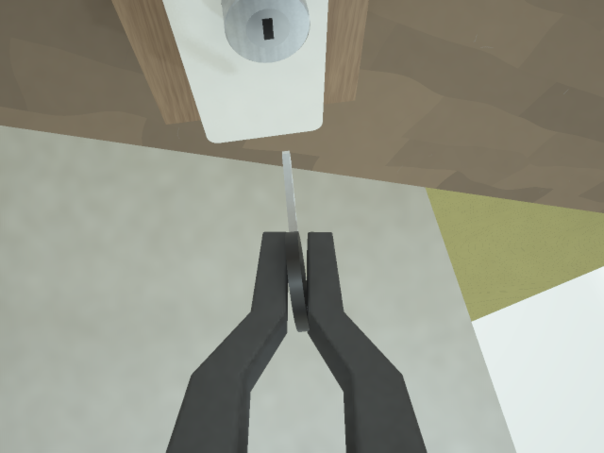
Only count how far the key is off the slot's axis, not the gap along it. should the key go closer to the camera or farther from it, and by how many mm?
closer to the camera, 37.7 mm

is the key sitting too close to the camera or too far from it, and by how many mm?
too far from the camera, 37.7 mm

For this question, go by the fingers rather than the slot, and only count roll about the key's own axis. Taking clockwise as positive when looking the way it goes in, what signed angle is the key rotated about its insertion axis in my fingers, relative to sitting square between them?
-6°

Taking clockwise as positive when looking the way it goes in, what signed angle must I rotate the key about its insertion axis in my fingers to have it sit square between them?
6°

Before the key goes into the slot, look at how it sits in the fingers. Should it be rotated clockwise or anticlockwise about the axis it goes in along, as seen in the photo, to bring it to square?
It should be rotated clockwise.

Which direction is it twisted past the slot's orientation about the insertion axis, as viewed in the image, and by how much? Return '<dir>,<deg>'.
counterclockwise,4

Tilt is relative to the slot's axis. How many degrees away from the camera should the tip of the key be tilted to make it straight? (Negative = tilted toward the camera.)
-3°

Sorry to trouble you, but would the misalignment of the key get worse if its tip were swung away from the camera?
Yes

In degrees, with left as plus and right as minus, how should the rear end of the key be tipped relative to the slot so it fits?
-3°

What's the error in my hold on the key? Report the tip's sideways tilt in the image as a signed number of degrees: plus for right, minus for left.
3°
